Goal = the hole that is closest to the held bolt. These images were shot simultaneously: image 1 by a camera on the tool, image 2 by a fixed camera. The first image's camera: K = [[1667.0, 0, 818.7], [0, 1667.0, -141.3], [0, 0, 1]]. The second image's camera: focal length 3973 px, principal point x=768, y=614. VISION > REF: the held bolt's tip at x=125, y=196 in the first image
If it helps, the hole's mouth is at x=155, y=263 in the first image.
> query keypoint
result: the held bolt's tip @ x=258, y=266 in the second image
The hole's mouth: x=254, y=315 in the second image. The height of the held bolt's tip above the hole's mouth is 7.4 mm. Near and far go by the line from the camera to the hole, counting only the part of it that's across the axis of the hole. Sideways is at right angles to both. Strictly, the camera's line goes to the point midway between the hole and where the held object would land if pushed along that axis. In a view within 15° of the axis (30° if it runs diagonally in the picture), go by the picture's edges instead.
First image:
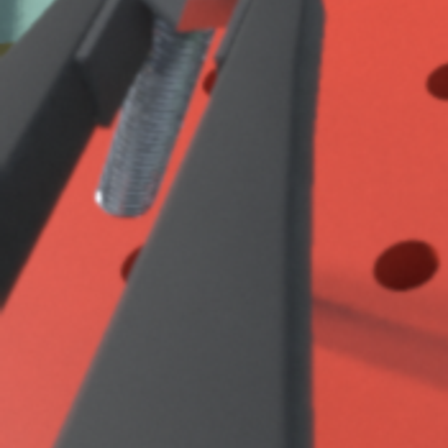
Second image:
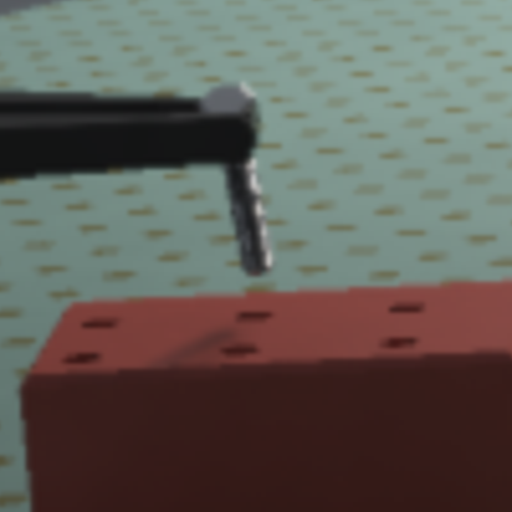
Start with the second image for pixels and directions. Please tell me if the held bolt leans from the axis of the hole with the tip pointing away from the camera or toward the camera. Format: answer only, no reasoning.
away
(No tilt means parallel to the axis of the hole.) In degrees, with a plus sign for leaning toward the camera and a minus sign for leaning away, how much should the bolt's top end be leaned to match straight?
-25°
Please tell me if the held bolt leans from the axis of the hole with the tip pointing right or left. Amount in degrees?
right, 5 degrees
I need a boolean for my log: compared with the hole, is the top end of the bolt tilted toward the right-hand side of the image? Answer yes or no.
no
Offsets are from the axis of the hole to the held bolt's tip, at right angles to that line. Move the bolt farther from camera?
No
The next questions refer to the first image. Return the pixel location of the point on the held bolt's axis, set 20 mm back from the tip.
x=176, y=47
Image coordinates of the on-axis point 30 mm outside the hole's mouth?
x=65, y=6
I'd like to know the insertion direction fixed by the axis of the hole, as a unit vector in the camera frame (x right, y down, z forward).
[0.00, 0.81, 0.59]
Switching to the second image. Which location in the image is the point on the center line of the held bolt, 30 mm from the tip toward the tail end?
x=227, y=107
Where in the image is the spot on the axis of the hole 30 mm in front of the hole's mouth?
x=237, y=121
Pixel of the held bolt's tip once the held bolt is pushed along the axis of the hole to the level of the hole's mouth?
x=262, y=313
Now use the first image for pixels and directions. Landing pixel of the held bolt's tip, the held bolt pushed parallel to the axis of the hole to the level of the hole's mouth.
x=146, y=254
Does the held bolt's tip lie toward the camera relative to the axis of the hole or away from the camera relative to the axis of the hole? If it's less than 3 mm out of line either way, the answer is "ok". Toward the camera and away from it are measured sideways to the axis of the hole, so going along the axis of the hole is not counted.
ok
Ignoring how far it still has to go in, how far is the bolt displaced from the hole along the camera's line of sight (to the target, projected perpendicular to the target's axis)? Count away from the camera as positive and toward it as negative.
+1.6 mm
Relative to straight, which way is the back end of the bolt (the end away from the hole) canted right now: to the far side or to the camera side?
Camera side
